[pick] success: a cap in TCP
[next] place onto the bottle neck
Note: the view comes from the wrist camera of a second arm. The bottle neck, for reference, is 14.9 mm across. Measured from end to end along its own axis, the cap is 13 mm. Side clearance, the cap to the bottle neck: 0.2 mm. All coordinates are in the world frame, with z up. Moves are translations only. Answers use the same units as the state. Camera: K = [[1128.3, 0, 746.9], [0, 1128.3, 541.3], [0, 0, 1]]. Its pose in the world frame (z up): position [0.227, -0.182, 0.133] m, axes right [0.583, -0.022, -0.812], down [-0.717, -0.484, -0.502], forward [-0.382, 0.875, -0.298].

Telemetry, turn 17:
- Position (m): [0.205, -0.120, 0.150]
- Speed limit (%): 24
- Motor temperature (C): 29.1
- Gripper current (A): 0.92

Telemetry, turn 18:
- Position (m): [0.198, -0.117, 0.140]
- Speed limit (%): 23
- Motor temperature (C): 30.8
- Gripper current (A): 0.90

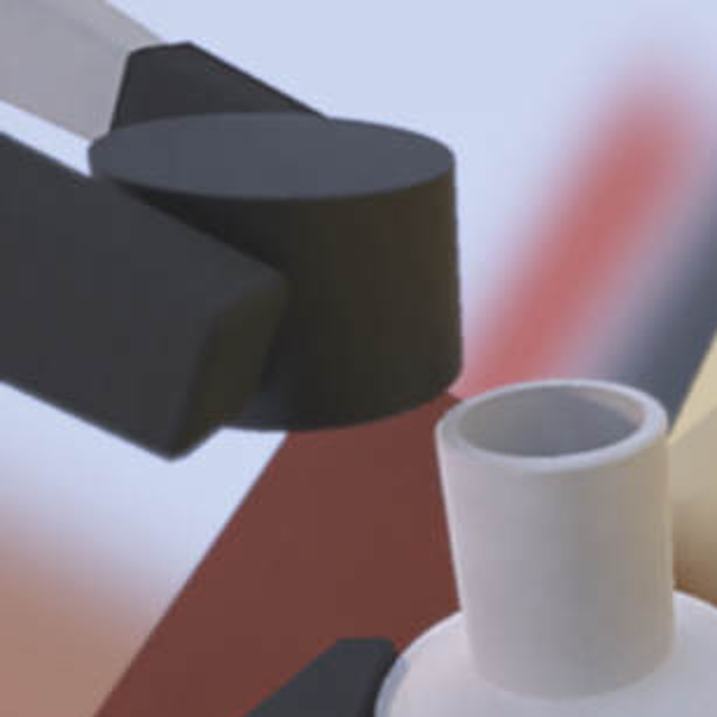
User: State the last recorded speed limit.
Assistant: 23%
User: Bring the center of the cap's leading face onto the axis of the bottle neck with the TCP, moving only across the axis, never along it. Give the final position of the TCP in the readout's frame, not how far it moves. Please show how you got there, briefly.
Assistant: Now at [0.198, -0.117, 0.140]
Move by [0.008, 0.002, -0.012]
x: 0.198 + 0.008 = 0.206
y: -0.117 + 0.002 = -0.115
z: 0.140 - 0.012 = 0.128
Answer: [0.206, -0.115, 0.128]
